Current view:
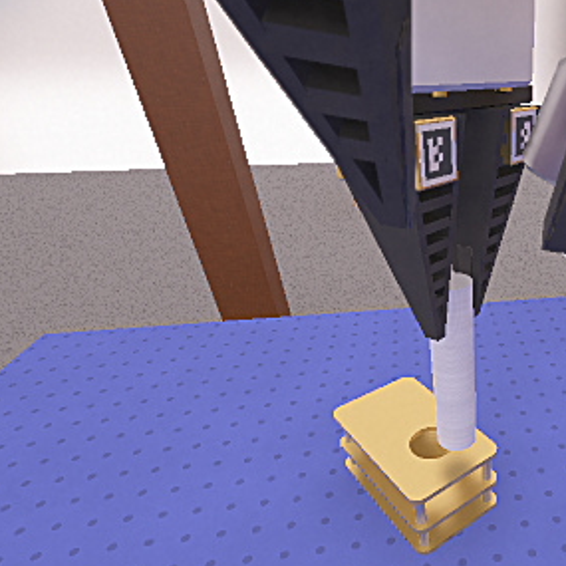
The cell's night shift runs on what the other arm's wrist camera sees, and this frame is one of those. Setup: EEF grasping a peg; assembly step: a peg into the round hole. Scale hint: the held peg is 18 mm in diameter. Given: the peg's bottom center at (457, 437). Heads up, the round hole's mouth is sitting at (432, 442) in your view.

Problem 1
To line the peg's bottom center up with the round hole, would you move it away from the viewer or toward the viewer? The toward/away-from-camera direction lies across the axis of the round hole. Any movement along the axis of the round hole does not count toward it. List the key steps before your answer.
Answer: Bottom at (457, 437), round hole at (432, 442)
Gap along the axis ≈ 11.4 mm
Pushed straight in, it lands at (457, 454)
Its miss has a component of 15.0 px toward the viewer
Scale that way ≈ 1.46 px/mm
Offset = 15.0 / 1.46 = 10.3 mm
Answer: away

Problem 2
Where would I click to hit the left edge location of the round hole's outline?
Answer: (409, 444)

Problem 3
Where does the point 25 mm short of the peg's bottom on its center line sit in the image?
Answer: (454, 394)

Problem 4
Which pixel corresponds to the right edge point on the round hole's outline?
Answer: (455, 440)

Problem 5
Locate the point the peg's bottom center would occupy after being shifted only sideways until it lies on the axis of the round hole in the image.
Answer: (430, 425)

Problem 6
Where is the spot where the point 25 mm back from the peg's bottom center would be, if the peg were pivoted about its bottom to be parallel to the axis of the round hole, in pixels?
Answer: (454, 396)
